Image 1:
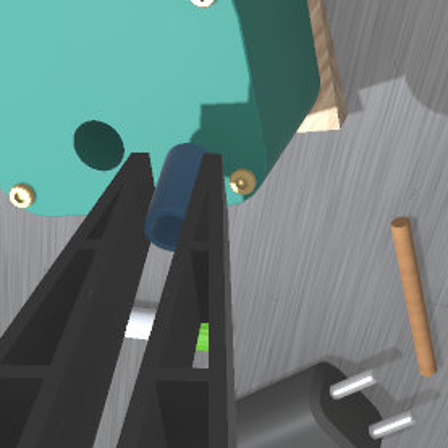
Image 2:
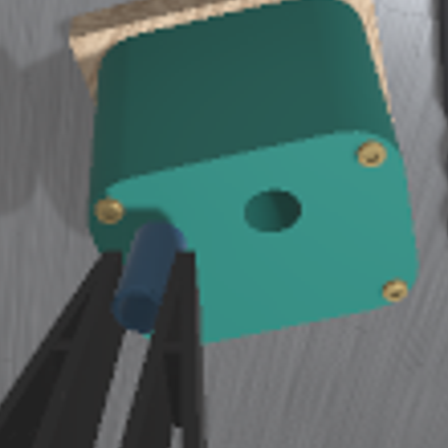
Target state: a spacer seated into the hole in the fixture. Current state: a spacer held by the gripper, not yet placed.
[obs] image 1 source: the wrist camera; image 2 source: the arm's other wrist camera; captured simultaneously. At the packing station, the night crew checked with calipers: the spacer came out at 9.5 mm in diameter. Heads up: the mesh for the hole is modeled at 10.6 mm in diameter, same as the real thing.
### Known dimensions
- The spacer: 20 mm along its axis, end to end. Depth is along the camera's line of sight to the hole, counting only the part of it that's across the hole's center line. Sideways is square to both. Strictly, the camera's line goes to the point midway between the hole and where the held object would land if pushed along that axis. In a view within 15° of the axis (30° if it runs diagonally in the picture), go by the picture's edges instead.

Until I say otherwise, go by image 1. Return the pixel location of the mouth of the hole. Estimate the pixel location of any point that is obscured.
[98, 146]

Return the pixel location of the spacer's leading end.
[190, 164]

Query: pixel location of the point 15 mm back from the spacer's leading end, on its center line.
[176, 213]

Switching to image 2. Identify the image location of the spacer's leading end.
[160, 243]

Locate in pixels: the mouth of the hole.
[272, 211]

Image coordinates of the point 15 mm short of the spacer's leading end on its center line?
[145, 293]

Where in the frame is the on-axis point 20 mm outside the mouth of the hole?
[283, 291]

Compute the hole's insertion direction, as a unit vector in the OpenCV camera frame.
[-0.12, -0.75, 0.65]

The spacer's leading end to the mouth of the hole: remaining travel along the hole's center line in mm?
5.4 mm

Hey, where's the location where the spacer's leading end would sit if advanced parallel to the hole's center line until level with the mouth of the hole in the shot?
[160, 223]

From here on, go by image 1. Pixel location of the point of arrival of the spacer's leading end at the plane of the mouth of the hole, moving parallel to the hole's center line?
[199, 153]

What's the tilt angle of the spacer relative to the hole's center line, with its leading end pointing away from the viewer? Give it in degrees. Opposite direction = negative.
-2

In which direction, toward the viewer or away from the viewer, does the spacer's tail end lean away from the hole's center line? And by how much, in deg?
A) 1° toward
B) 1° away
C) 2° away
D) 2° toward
C

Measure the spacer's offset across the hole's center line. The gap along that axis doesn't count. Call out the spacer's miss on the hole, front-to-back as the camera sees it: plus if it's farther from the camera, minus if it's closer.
-14.6 mm

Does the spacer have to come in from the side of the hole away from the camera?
No

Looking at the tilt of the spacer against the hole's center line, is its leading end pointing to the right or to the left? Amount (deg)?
14° left

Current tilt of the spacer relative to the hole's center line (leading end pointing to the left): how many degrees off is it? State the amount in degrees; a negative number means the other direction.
14

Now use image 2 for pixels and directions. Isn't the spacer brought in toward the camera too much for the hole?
No

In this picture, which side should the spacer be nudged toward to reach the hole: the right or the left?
It should be nudged toward the right.

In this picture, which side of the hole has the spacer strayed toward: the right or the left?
It has strayed toward the left.

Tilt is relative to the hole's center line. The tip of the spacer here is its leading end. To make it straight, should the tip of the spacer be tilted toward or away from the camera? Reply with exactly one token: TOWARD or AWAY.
TOWARD

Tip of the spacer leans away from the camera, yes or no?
Yes
